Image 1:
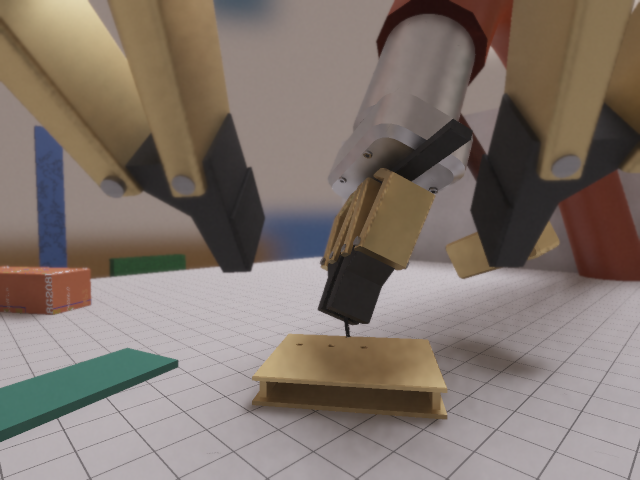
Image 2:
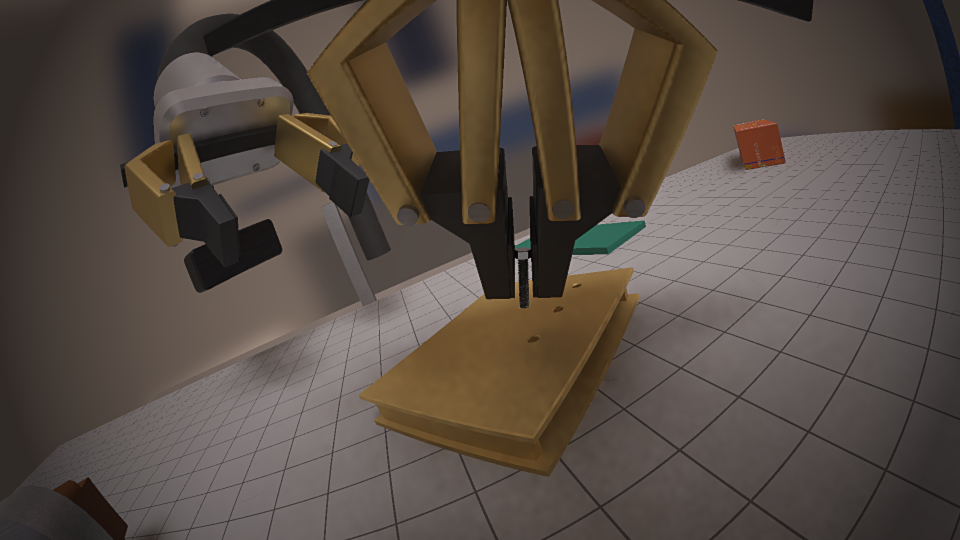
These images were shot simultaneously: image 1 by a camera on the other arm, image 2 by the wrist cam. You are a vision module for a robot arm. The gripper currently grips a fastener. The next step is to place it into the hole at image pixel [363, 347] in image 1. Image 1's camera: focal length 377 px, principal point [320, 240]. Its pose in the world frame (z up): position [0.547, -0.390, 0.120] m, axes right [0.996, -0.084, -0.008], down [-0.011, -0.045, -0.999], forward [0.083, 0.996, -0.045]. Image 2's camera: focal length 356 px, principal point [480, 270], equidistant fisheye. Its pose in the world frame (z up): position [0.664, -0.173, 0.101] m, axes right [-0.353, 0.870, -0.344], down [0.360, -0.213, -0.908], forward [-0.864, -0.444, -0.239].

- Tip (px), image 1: [348, 337]
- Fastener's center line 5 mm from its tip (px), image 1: [346, 327]
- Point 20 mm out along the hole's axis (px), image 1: [363, 307]
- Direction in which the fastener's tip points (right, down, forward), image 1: [0.12, 0.97, -0.22]
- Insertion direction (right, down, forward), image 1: [0.01, 1.00, 0.05]
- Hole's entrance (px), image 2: [533, 338]
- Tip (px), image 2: [524, 306]
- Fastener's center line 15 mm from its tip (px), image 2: [522, 255]
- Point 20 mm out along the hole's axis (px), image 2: [509, 271]
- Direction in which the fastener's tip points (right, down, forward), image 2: [0.06, 0.96, 0.27]
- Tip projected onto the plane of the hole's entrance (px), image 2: [530, 325]
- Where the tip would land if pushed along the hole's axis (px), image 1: [348, 349]

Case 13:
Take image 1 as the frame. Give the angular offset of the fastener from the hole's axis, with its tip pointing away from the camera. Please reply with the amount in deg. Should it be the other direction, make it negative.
-15

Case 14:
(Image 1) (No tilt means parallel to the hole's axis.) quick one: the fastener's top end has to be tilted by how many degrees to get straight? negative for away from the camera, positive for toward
+15°

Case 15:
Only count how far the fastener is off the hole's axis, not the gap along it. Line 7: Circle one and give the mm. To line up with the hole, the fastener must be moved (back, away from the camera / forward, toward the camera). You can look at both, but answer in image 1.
Back, away from the camera, 4.4 mm

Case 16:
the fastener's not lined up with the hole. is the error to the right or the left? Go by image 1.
to the left

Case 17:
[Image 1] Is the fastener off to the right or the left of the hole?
It's off to the left.

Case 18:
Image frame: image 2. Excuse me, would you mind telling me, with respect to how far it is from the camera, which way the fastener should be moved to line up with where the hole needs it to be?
Nearer the camera

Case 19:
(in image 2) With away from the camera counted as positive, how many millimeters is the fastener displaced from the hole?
8.9 mm
